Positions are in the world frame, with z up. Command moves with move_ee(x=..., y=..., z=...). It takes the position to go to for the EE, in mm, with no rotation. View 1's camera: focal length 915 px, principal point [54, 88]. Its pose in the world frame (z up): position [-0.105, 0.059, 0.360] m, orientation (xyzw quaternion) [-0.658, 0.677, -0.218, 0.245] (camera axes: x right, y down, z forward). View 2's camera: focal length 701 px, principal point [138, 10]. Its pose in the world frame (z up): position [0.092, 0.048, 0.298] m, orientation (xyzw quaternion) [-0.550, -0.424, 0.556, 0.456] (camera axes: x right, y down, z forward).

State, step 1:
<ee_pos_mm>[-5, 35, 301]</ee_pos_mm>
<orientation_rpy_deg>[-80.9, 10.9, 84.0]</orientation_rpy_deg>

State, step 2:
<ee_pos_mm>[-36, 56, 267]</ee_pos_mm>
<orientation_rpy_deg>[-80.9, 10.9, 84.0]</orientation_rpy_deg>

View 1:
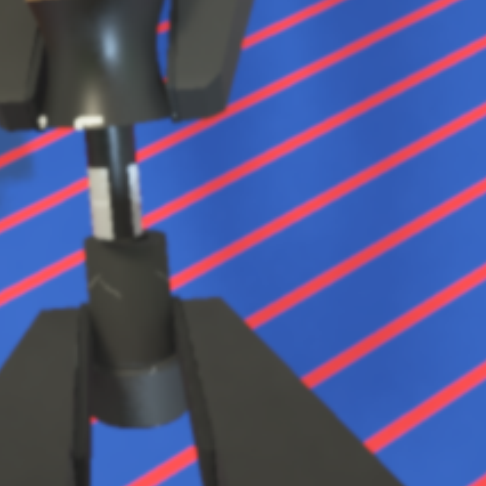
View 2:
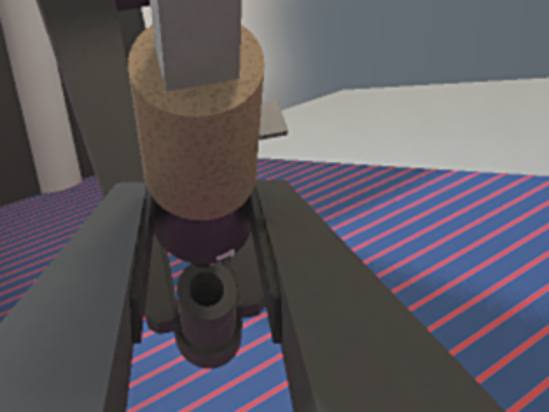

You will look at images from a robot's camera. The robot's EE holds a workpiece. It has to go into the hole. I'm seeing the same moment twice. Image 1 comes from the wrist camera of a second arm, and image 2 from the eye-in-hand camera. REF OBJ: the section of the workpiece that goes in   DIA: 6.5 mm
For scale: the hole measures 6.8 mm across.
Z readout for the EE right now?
267
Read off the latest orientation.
[-80.9, 10.9, 84.0]
